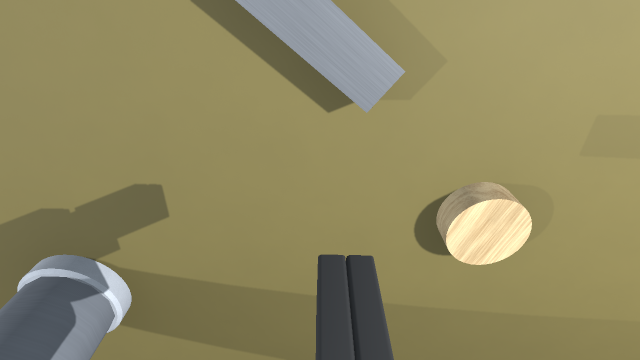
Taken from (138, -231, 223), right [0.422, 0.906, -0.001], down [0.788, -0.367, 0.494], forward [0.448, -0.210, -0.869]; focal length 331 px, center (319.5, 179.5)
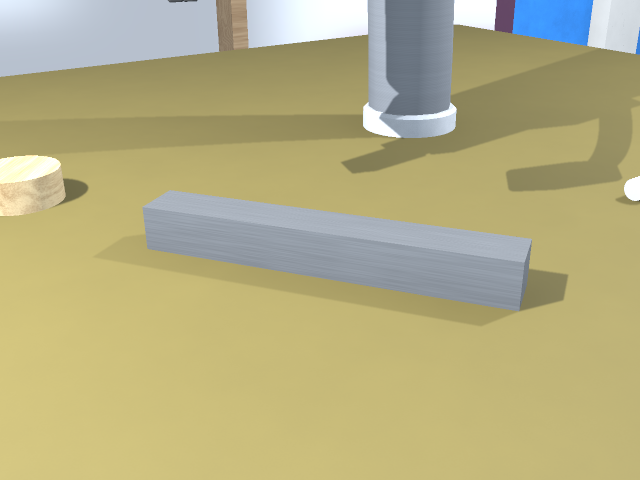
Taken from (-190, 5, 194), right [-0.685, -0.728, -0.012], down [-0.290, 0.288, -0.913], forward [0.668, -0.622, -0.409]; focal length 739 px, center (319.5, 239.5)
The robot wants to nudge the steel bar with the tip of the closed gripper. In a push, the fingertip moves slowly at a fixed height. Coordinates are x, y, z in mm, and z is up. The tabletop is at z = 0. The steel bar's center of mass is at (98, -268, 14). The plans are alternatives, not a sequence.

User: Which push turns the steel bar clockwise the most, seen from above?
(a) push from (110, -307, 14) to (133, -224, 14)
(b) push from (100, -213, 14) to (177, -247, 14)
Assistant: (b)
